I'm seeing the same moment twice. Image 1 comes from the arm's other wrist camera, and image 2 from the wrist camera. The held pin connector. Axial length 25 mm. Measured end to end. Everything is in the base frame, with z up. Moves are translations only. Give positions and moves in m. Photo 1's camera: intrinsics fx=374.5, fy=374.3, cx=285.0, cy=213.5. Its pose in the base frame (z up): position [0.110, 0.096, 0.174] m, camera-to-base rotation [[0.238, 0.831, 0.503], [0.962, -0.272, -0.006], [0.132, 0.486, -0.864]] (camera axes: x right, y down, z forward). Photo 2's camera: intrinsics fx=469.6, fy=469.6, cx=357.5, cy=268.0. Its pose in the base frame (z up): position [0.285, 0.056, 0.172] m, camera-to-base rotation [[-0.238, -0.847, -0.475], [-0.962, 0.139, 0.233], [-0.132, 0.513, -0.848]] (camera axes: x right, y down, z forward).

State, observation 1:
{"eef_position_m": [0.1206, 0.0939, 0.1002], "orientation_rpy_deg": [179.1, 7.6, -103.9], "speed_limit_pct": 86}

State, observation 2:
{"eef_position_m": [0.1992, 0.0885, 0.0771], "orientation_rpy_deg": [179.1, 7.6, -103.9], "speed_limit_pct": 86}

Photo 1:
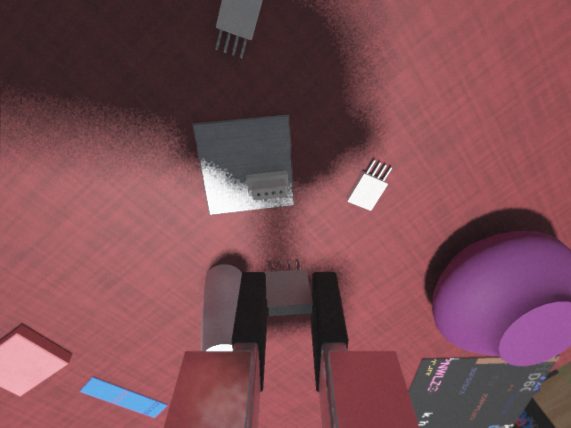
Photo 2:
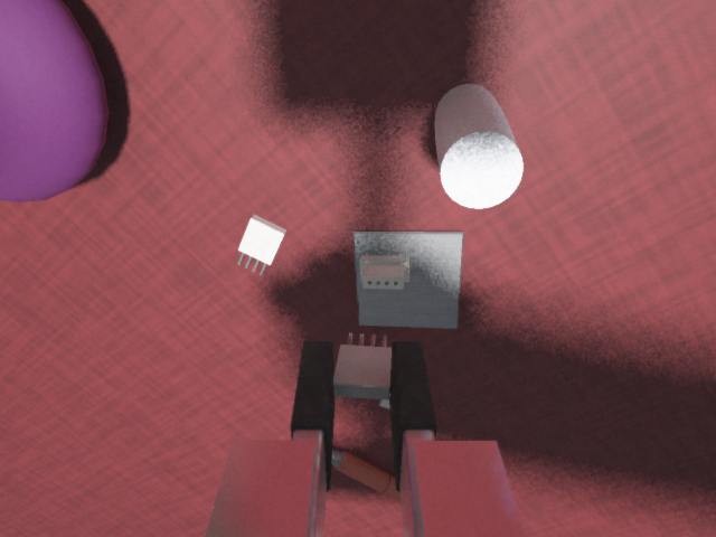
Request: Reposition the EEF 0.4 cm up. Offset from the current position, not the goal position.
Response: [0.0000, 0.0000, 0.0040]
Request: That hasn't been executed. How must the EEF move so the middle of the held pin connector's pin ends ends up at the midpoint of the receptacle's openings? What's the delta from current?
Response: [-0.0081, 0.0009, -0.0427]
